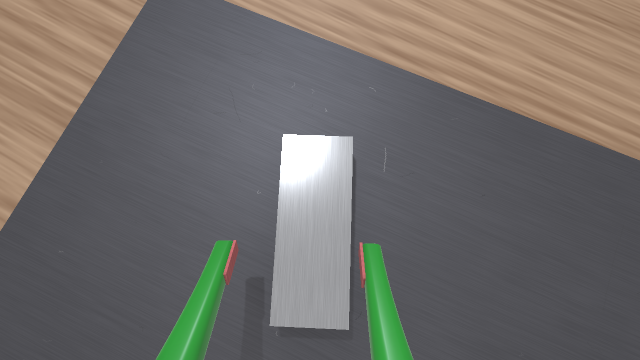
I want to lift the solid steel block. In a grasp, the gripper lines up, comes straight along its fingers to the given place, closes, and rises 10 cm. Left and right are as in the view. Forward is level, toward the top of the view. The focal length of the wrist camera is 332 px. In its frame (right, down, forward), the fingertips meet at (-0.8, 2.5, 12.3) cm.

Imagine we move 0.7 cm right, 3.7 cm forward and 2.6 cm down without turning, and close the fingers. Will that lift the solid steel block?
Yes.

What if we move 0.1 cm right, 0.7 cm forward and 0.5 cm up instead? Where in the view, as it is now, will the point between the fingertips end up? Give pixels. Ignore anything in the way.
(299, 225)

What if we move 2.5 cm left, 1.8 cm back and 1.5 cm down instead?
(238, 291)
